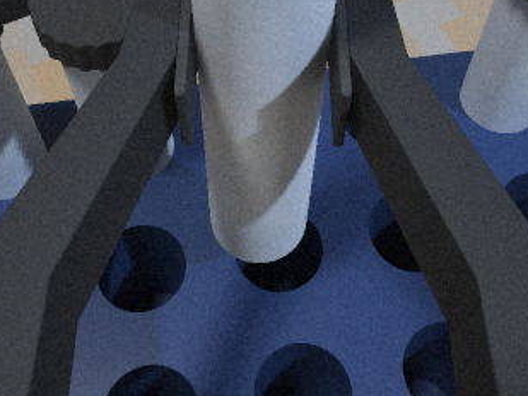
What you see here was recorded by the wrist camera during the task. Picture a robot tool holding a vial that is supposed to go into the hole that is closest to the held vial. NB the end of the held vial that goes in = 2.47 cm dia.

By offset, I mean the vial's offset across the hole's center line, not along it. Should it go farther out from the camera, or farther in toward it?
Farther out from the camera, 1.6 mm.
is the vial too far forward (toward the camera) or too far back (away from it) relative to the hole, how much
too far forward, 1.6 mm
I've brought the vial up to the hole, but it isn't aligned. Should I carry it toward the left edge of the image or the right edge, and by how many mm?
The right edge, 5.6 mm
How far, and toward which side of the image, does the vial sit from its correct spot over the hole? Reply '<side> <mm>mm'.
left 5.6mm
